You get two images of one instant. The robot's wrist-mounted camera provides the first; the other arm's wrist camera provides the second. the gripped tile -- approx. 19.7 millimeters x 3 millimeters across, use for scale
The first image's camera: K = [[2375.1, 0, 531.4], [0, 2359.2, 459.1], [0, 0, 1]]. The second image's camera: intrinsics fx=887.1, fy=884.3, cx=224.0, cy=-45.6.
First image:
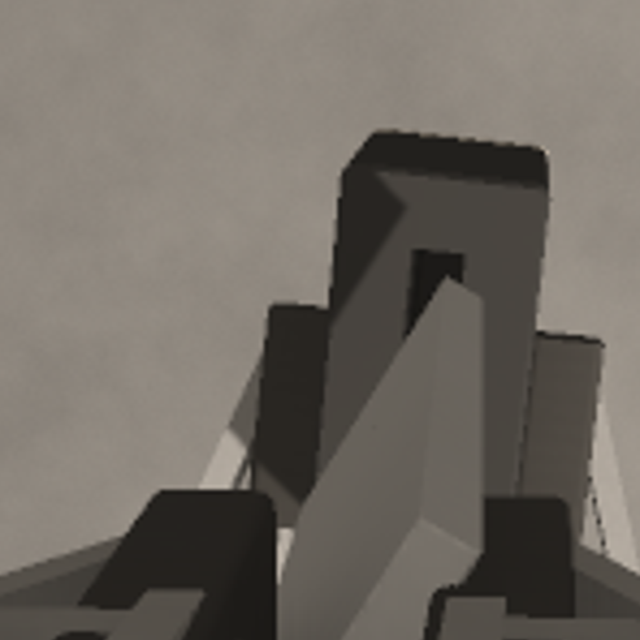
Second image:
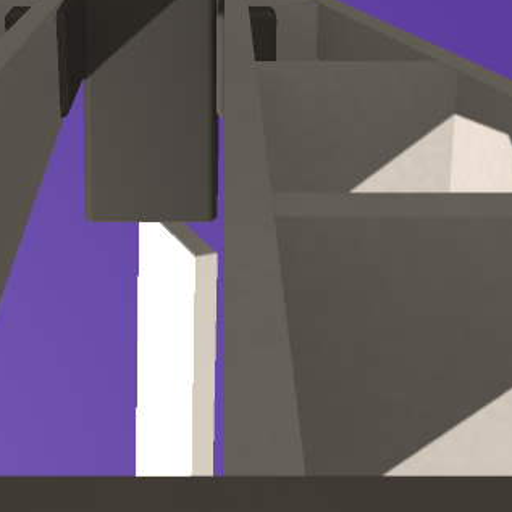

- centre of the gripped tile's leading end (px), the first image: [391, 403]
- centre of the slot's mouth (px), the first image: [424, 388]
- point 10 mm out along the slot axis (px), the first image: [417, 415]
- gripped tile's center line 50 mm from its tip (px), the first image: [353, 597]
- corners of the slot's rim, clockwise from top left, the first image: [411, 248], [465, 254], [436, 525], [383, 519]
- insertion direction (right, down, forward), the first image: [0.00, -0.22, 0.98]
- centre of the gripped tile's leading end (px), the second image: [175, 225]
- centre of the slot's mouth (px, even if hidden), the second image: [160, 177]
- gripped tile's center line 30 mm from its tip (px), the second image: [172, 439]
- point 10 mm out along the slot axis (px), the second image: [160, 250]
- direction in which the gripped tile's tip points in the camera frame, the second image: [0.02, -1.00, -0.08]
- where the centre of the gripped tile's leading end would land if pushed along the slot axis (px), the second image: [175, 177]
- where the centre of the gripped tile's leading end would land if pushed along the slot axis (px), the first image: [396, 386]
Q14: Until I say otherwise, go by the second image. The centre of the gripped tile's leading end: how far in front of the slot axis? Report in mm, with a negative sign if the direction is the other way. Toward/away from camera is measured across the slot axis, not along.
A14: +0.2
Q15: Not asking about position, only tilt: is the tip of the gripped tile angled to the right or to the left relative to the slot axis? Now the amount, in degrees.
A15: right, 1°
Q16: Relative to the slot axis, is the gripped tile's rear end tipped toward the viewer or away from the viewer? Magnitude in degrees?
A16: 0°
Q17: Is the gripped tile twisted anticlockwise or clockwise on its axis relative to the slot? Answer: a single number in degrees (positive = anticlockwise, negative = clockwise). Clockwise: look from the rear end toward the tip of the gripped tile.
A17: -25
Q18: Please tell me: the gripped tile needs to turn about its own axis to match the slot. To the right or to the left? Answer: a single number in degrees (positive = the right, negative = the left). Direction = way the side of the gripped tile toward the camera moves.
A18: -25
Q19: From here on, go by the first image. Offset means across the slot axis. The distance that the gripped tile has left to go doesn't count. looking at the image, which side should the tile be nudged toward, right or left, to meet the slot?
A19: right
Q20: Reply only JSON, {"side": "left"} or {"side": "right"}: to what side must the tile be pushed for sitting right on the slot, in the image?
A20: {"side": "right"}
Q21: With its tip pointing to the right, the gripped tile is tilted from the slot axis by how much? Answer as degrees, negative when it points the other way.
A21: -1
